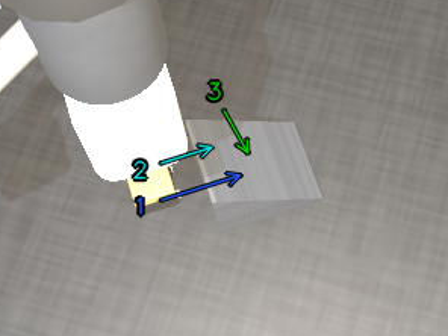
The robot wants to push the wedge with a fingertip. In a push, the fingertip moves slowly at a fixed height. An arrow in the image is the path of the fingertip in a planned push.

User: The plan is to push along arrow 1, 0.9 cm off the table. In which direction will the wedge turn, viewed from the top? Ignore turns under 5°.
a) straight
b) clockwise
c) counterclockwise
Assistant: a
